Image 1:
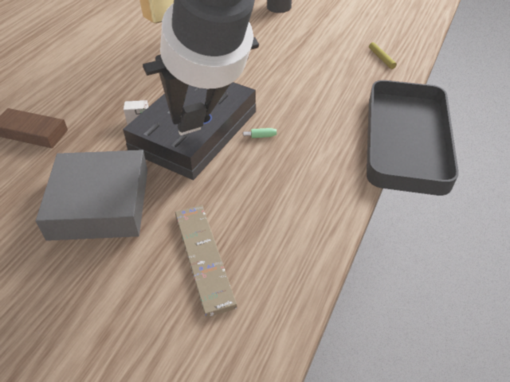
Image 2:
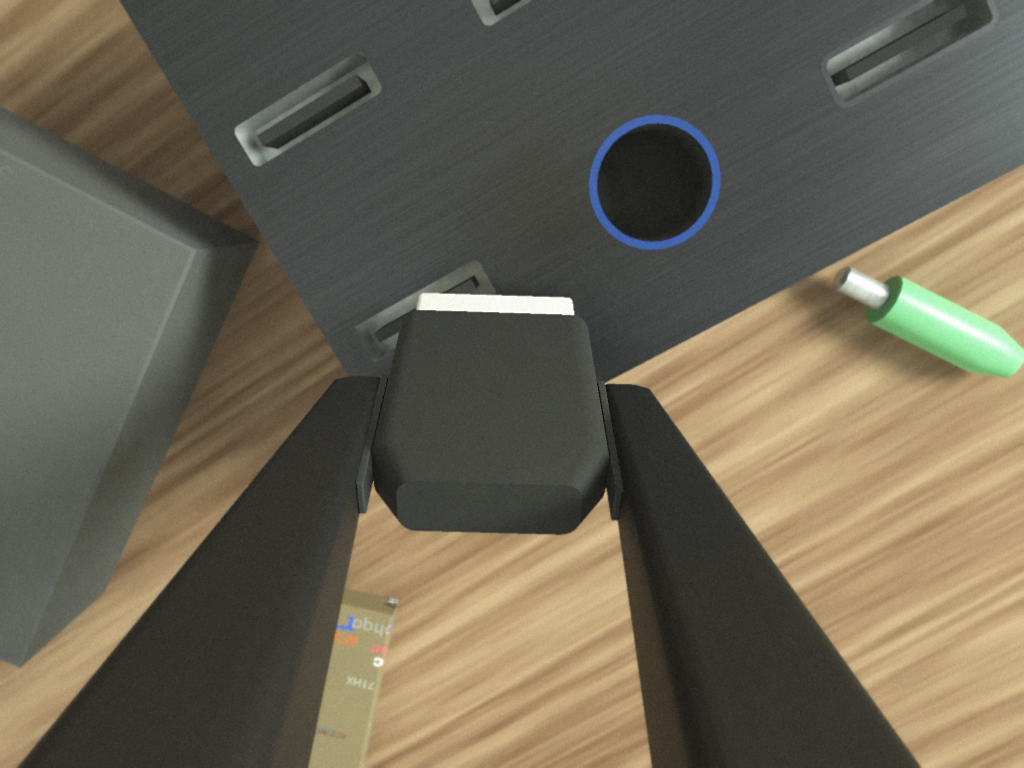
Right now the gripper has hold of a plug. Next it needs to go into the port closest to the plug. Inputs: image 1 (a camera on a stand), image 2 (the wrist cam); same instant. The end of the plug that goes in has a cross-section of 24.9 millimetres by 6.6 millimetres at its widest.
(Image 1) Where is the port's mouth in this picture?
(180, 139)
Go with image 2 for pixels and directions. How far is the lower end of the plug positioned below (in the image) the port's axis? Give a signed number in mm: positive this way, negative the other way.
-1
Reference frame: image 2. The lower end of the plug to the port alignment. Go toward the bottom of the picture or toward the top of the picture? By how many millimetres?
1 mm down
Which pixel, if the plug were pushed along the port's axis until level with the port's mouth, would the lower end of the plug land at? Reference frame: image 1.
(190, 135)
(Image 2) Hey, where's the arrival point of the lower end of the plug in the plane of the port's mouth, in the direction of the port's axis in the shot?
(497, 306)
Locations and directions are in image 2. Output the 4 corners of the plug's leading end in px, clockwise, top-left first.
(418, 292), (572, 297), (568, 332), (420, 327)
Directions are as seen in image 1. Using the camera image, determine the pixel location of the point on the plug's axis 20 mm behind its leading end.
(191, 120)
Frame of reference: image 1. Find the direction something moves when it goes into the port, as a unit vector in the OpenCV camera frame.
[0.00, 0.67, 0.74]
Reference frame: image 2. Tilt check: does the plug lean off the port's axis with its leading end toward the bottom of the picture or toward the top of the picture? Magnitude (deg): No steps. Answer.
21° up
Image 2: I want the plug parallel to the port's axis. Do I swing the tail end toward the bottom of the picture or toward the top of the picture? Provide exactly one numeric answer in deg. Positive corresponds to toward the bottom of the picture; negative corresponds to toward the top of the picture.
-21
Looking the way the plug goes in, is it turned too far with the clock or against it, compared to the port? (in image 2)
With it
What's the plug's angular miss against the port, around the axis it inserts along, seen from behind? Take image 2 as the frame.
32 degrees clockwise
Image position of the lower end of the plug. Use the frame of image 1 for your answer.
(189, 130)
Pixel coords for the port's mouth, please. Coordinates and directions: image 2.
(424, 311)
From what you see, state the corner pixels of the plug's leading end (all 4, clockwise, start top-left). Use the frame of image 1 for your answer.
(178, 130), (198, 124), (200, 129), (180, 135)
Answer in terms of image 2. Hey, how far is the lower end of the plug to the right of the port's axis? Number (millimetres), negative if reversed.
13
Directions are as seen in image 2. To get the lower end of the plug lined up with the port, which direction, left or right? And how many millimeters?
13 mm left
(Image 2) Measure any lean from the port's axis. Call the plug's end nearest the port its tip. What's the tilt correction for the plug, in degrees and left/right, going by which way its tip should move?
2° right
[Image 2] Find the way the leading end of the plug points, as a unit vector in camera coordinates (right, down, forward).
[0.00, -0.56, 0.83]
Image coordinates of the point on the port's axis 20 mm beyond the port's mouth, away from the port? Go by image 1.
(178, 126)
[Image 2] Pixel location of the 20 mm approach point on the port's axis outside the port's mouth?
(405, 330)
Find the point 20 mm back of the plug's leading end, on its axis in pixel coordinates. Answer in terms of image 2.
(493, 381)
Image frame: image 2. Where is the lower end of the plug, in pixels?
(495, 312)
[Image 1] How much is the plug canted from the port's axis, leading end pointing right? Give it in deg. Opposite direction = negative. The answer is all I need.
-9
